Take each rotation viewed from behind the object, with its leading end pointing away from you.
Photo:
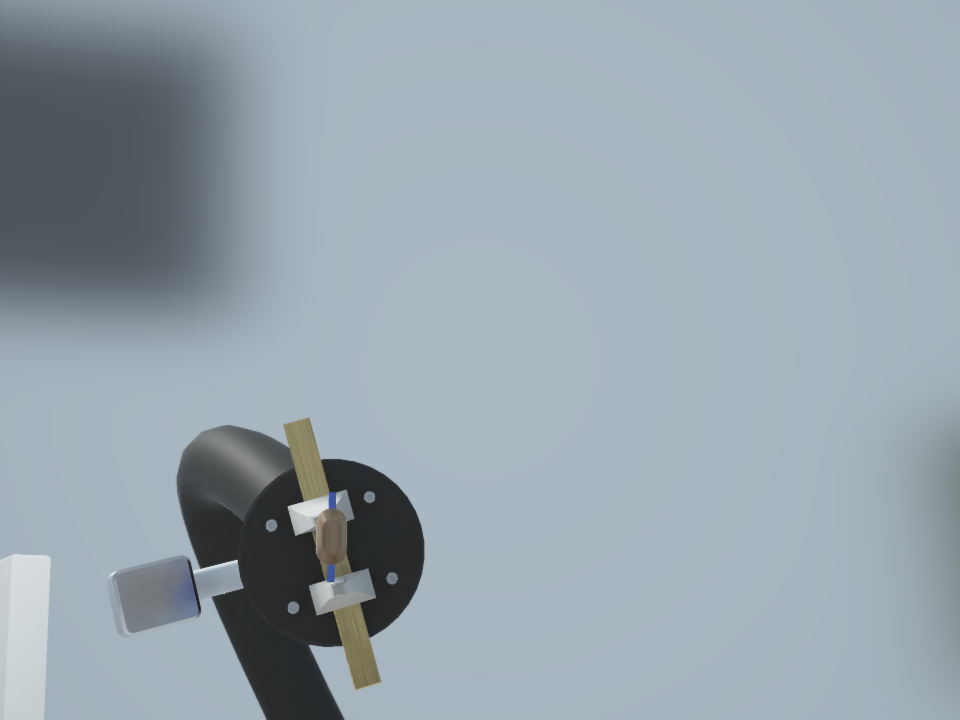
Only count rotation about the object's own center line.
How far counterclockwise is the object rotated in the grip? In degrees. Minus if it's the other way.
16.2

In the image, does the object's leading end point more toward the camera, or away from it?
Toward

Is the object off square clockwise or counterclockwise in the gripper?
Counterclockwise
